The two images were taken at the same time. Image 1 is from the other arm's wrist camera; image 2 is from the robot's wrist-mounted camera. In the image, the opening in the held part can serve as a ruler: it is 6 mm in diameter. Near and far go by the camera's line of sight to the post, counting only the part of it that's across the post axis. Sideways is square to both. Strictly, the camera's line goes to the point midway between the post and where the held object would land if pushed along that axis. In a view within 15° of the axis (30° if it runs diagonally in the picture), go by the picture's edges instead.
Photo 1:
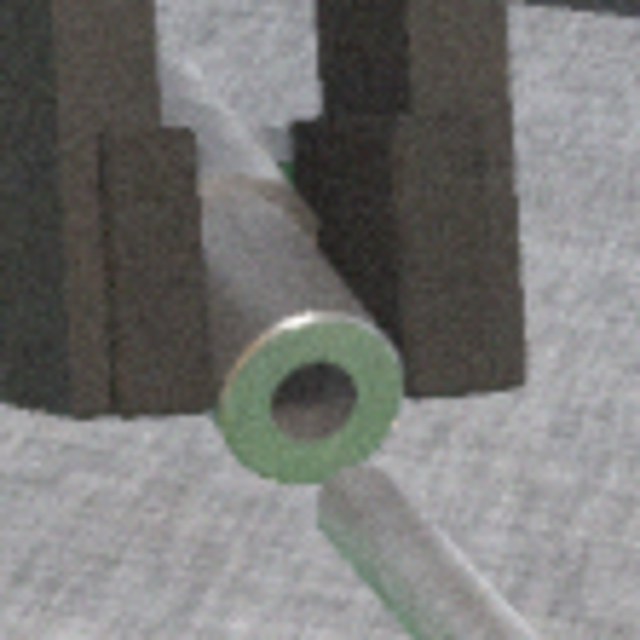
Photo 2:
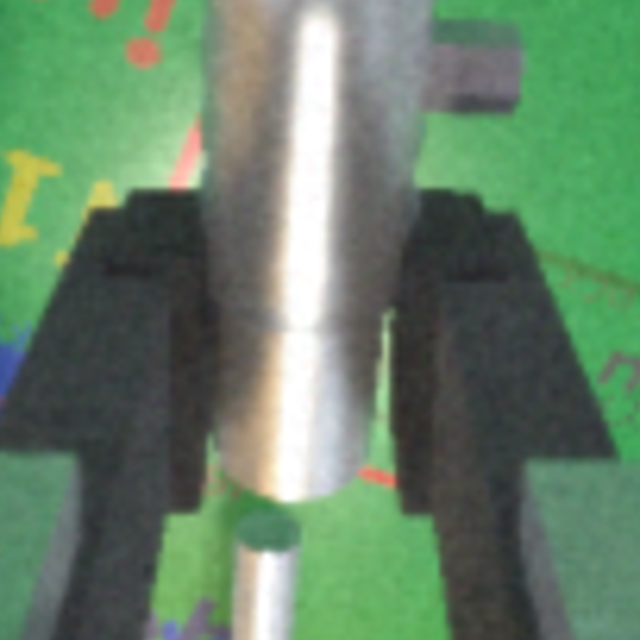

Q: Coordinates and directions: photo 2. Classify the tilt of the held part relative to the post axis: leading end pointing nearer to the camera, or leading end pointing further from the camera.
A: Further
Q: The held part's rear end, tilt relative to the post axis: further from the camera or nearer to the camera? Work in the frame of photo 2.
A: Nearer
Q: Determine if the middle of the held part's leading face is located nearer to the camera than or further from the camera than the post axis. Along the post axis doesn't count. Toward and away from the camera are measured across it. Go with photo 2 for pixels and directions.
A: Nearer
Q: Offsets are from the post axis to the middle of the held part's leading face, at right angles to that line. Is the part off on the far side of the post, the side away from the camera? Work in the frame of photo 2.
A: No
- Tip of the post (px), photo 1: (357, 505)
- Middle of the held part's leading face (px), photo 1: (313, 401)
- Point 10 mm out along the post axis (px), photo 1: (303, 444)
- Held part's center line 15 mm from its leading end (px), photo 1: (240, 300)
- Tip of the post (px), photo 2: (268, 532)
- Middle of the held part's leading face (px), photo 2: (292, 442)
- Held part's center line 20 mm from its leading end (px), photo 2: (304, 252)
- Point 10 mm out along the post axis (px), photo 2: (274, 444)
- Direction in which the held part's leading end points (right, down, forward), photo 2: [0.01, 0.71, 0.70]
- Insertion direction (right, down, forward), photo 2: [-0.01, 0.78, 0.63]
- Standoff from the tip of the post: 12.1 mm
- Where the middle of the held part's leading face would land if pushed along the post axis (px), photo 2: (284, 550)
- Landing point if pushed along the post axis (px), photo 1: (379, 473)
